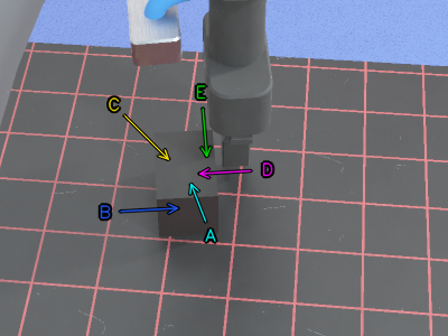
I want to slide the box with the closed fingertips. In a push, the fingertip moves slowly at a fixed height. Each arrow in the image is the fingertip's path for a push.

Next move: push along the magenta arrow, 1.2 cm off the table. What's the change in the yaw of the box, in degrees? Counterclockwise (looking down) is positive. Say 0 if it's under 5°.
21
